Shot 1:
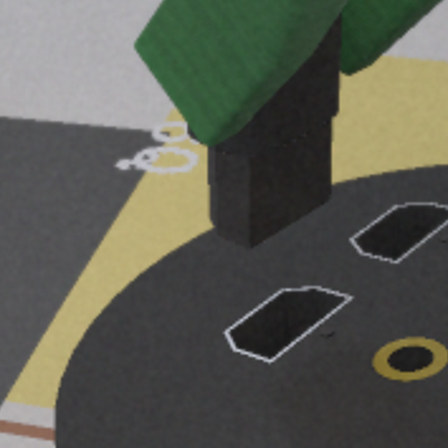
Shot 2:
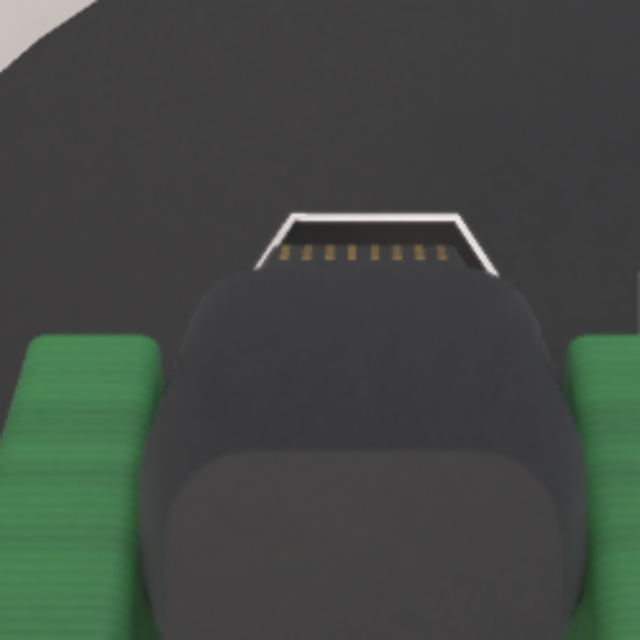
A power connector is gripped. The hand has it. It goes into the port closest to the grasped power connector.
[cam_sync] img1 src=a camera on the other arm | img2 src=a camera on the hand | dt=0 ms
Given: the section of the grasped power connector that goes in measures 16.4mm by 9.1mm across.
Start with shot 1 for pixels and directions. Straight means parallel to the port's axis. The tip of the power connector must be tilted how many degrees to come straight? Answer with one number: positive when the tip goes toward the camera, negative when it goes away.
+3.9°

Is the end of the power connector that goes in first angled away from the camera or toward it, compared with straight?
away

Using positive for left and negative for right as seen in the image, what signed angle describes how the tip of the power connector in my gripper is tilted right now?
7.7°

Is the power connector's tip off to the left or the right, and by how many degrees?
The left, 7.7°

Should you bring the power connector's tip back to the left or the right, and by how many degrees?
The right, 7.7°
